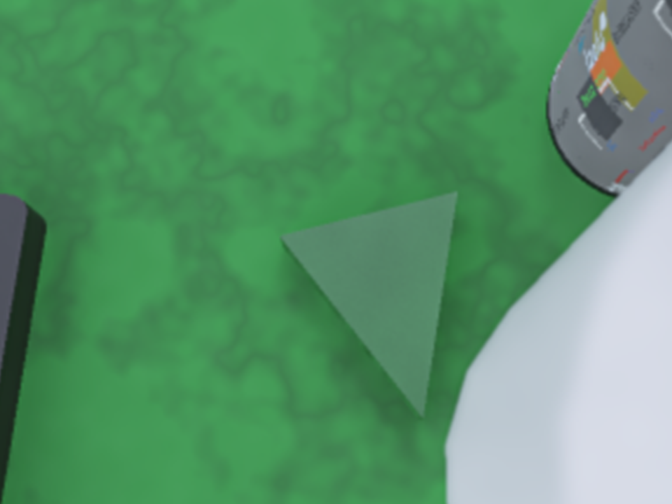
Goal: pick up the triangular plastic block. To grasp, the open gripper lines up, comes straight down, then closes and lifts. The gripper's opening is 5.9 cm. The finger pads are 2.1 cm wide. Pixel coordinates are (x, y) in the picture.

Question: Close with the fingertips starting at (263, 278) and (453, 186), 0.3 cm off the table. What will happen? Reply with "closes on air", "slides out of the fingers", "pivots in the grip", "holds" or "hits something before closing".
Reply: holds
